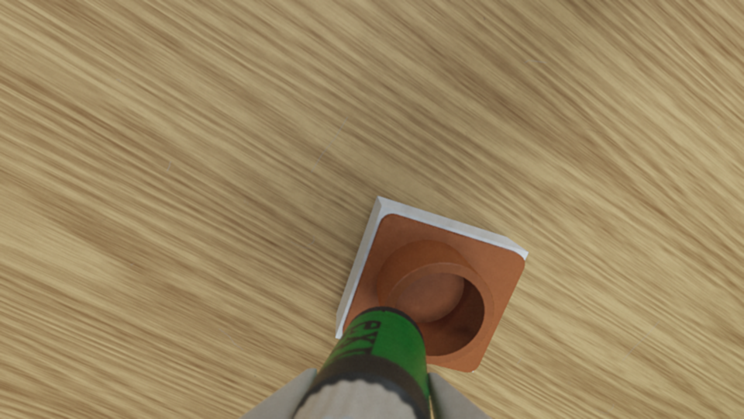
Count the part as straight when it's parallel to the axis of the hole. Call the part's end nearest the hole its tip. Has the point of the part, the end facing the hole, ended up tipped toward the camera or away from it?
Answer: Away from it

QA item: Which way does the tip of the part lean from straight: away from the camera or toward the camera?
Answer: The tip leans 19° away from the camera.

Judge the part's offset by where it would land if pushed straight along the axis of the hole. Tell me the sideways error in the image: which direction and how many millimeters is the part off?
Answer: Left, 23.6 mm

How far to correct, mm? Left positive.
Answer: -23.6 mm

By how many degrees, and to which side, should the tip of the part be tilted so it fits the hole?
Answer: 6° to the left
